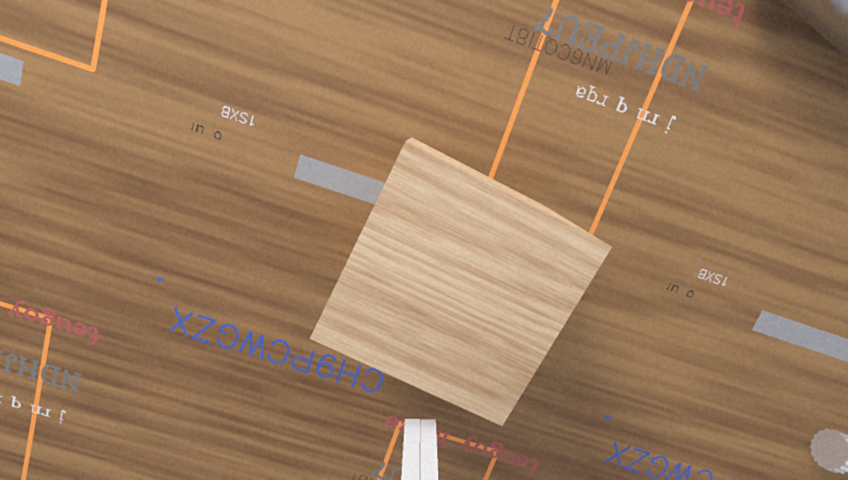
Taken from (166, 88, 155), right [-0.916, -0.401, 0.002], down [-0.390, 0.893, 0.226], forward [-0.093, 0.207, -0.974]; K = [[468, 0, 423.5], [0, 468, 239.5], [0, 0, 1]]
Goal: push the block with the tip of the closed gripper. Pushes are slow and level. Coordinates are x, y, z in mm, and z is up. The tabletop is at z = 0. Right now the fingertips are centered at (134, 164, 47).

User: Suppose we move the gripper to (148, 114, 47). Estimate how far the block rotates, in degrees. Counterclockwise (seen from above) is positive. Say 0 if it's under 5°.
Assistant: 0

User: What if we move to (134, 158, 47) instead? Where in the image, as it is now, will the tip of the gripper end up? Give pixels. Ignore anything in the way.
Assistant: (429, 433)

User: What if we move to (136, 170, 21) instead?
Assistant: (406, 411)
